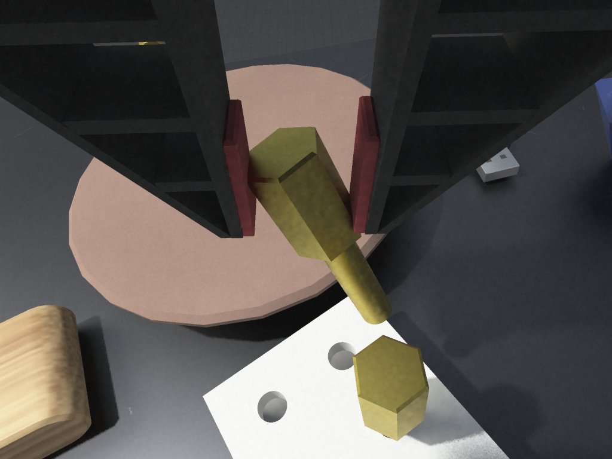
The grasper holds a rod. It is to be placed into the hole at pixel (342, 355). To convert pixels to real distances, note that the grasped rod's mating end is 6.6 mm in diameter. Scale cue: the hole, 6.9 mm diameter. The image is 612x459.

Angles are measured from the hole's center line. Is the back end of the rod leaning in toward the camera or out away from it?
away
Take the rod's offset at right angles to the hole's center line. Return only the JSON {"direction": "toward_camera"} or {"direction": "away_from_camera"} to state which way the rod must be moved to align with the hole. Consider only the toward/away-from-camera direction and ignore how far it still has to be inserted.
{"direction": "toward_camera"}
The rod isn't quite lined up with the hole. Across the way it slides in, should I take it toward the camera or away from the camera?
toward
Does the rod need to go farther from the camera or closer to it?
Closer to the camera, by 2.6 mm.
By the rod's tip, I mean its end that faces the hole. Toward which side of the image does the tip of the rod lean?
Right
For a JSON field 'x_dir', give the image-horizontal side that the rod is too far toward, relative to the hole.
right
